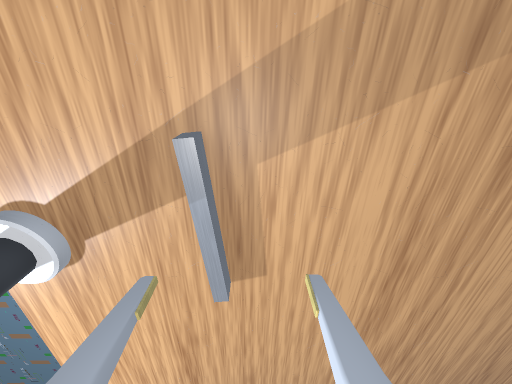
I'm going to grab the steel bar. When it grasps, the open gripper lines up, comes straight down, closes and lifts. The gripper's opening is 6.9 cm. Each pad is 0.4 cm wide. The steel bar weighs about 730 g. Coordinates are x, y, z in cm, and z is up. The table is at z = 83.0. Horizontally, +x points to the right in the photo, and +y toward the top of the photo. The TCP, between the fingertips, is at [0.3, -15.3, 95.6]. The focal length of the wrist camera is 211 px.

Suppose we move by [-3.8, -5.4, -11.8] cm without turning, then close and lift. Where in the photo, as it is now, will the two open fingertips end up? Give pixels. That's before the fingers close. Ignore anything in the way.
[176, 227] and [240, 227]

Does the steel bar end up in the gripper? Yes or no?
Yes

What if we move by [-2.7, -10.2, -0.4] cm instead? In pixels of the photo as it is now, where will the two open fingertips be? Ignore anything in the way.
[149, 381] and [249, 379]
